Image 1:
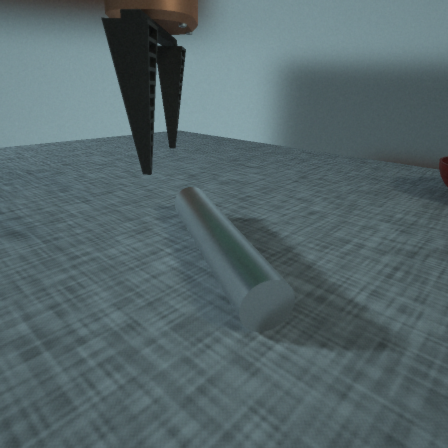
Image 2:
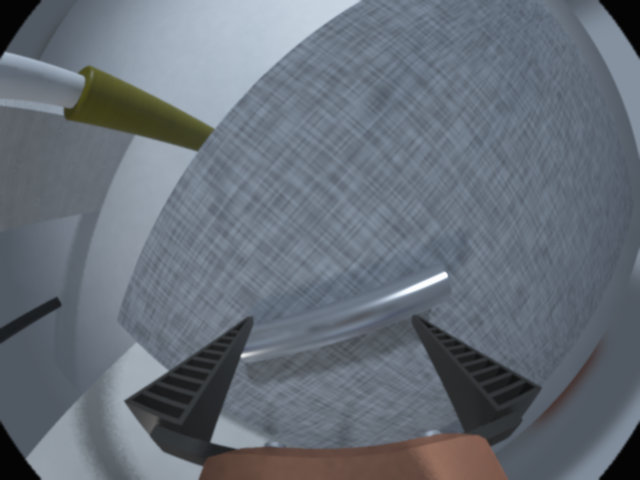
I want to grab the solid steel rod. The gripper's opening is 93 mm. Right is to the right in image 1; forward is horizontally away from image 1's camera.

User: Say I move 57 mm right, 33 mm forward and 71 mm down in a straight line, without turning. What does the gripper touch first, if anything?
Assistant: The solid steel rod
